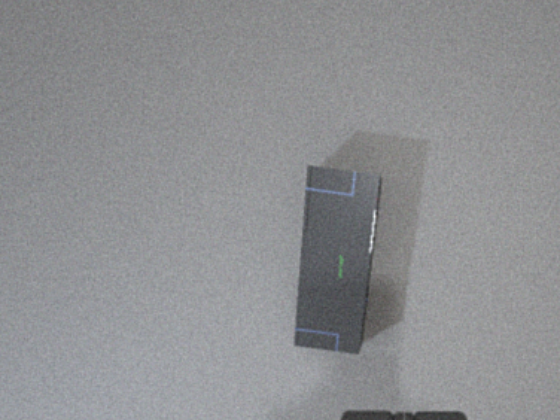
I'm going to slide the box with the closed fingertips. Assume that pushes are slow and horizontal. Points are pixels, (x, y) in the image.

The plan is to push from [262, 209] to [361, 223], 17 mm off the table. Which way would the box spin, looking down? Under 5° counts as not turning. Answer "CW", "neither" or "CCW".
CW
